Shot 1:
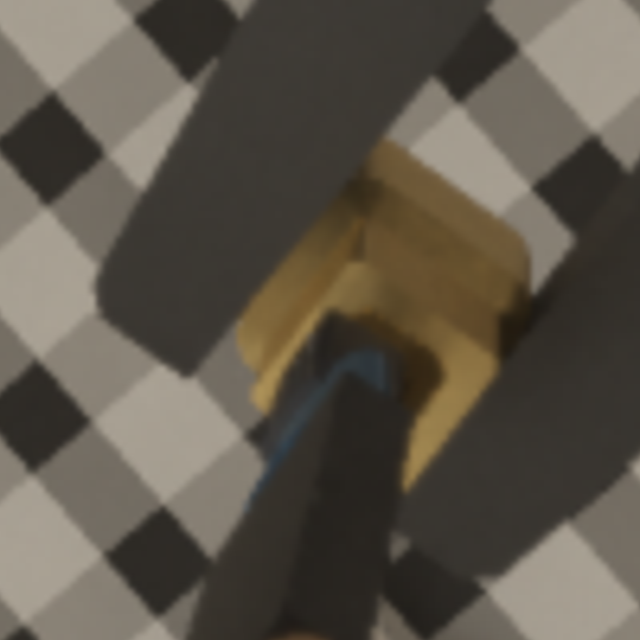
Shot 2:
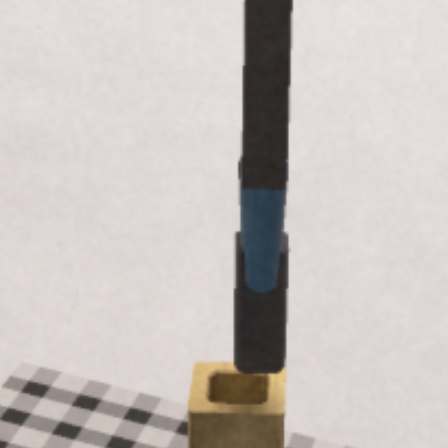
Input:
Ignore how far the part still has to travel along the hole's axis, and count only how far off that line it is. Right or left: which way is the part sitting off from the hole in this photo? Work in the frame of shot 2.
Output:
right
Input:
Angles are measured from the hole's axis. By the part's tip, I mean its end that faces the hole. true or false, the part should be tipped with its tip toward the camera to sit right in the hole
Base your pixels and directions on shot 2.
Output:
false
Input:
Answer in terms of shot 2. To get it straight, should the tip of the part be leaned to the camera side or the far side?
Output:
Lean it 3° to the far side.
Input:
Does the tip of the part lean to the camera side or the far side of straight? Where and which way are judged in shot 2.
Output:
It leans to the camera side, by 3°.
